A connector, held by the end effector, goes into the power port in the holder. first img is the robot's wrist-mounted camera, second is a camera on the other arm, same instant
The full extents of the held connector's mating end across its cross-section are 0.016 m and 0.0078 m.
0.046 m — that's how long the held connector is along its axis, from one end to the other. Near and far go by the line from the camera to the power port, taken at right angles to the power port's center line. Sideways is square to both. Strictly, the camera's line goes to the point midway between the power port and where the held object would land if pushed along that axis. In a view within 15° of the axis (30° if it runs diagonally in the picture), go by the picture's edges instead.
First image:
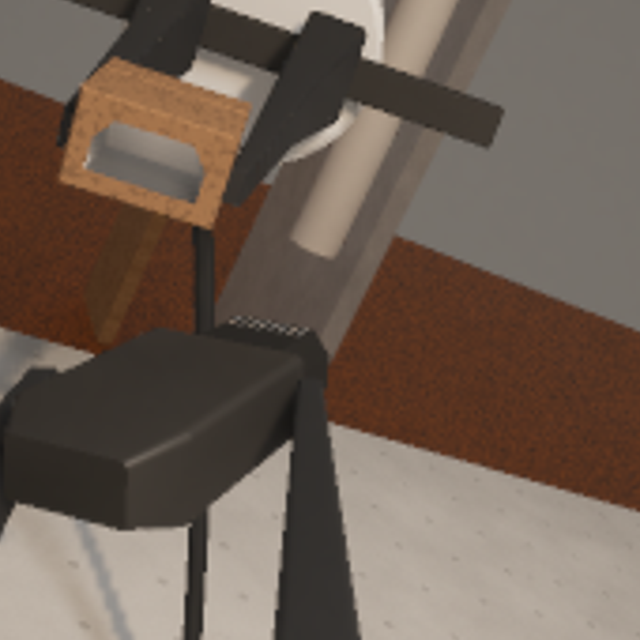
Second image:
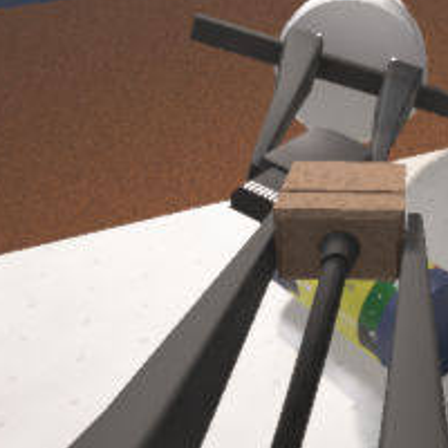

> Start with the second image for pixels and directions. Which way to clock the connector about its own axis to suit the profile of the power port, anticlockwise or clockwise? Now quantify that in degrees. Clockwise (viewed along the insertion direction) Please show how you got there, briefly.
Across its tip, its midline runs from (230, 195) to (285, 223)
Matched to the power port, that would run from (230, 203) to (286, 215)
So it's rolled about 16° anticlockwise
So: Clockwise, 16 deg

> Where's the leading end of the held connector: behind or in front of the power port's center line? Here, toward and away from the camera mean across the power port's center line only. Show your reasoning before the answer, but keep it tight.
The second image: tip at (257, 209), power port at (351, 193)
The first image: tip at (274, 349), power port at (147, 160)
Let g be the gap along the axis, d the offset away from the second image's camera, and s the offset to the right in the second image
s ≈ -18.2 mm
In the second image it looks -8.2 mm out along the axis: 0.42 g - 0.9 d - 0.14 s = -8.2
In the first image it looks 12.2 mm out along the axis: 0.31 g + 0.77 d + 0.56 s = 12.2
Solving: g = 19.7 mm, d = 21.1 mm
So: Behind
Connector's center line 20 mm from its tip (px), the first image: (200, 395)
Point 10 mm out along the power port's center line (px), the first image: (135, 180)
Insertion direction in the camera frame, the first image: [-0.03, -0.38, 0.93]
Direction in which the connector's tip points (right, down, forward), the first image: [0.35, -0.22, 0.91]
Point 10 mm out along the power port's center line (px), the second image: (355, 175)
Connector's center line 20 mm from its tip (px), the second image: (302, 179)
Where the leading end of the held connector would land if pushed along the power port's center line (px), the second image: (238, 248)
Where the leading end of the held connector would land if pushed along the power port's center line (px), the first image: (282, 294)

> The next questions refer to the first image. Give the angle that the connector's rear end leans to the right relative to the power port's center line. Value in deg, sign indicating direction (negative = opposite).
-23
